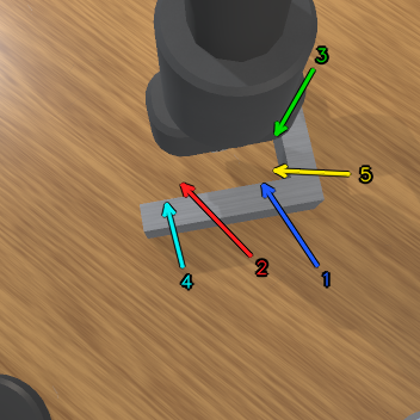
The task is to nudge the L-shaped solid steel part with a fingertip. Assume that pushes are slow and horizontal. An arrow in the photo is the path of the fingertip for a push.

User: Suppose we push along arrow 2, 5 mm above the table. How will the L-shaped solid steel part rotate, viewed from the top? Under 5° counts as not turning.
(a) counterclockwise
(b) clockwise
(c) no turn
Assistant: b
